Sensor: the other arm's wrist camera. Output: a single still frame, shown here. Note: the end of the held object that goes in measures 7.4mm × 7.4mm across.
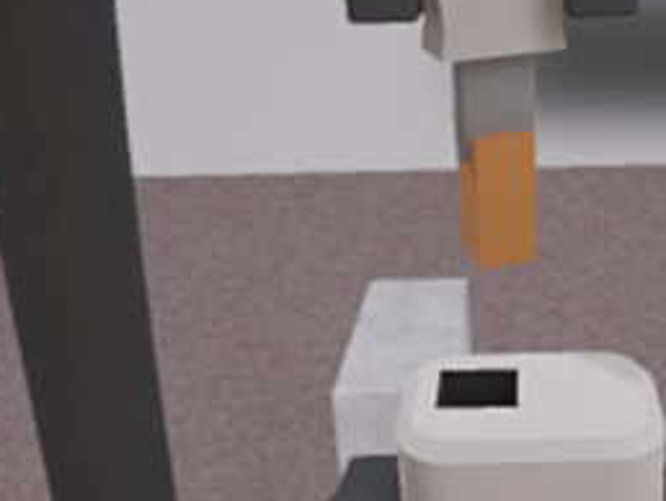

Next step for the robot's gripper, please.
Swing the held object's back end 2° away from the camera, pivoting on its tip. Roll it 22° clockwise, as seen from its back end. Move the held object 3.0 mm left and 23.0 mm towards the camera. Then slide it straight in.
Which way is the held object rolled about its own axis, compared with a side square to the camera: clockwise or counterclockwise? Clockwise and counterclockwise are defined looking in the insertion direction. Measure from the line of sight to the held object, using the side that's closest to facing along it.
counterclockwise
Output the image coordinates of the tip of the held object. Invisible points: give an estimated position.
(498, 256)
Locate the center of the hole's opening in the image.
(477, 387)
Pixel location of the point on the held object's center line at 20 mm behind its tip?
(493, 101)
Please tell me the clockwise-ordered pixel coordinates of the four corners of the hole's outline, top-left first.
(441, 370), (516, 368), (516, 406), (436, 408)
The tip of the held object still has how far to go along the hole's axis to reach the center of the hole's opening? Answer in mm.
6.0 mm
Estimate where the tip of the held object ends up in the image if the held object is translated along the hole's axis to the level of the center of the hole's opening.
(499, 299)
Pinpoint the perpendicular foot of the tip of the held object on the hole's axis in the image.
(475, 338)
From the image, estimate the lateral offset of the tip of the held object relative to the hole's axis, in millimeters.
23.2
